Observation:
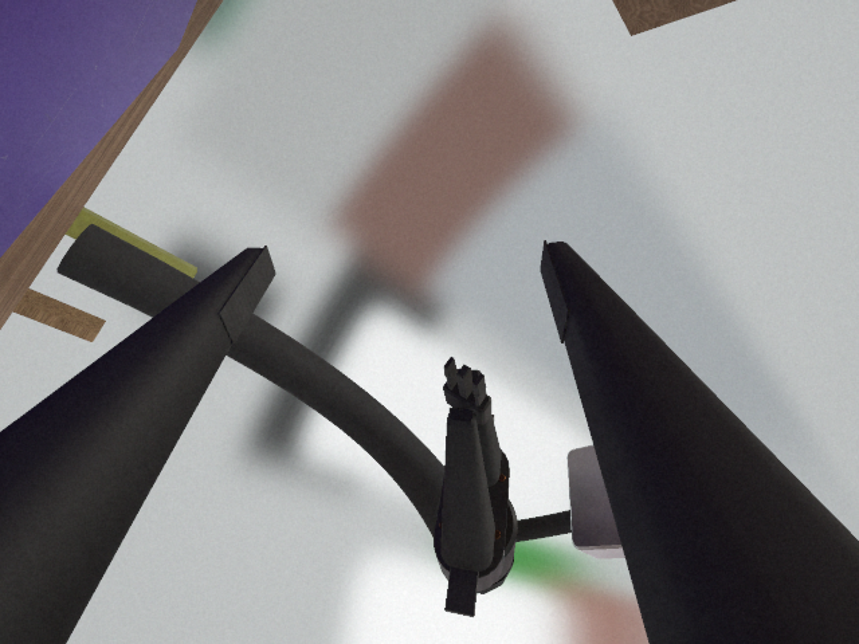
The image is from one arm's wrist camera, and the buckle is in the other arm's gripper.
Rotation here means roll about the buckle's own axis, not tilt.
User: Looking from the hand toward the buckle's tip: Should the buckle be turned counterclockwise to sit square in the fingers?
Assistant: no
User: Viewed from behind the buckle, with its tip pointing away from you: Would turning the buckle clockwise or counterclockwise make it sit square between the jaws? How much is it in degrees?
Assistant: clockwise, 26°
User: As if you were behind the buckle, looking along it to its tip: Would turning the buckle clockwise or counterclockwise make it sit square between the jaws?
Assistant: clockwise
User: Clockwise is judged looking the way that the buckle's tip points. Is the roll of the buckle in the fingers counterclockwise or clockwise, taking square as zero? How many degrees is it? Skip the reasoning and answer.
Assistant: counterclockwise, 26°
